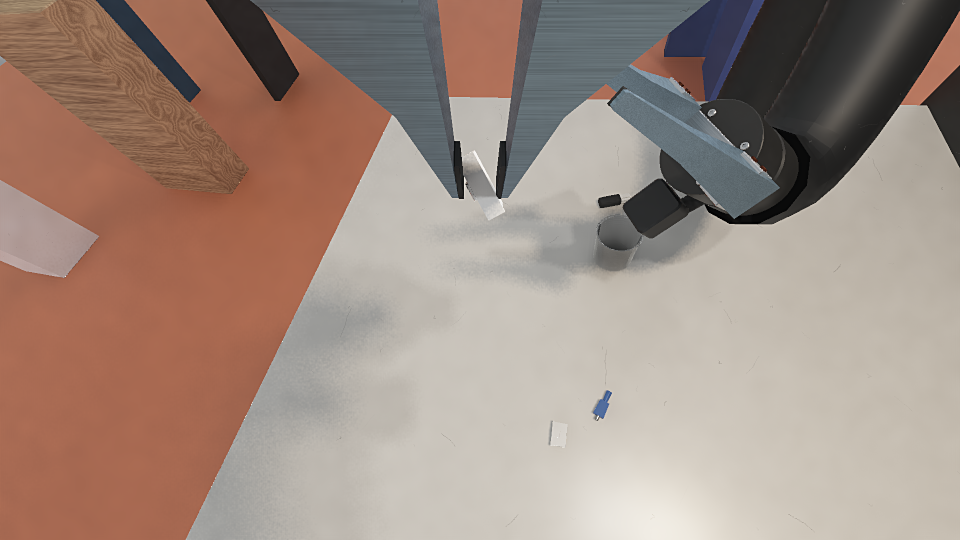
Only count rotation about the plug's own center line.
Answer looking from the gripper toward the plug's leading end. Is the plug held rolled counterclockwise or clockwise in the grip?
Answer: counterclockwise
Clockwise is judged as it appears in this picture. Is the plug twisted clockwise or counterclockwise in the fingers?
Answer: counterclockwise
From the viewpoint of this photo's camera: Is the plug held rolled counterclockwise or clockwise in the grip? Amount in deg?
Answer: counterclockwise, 29°
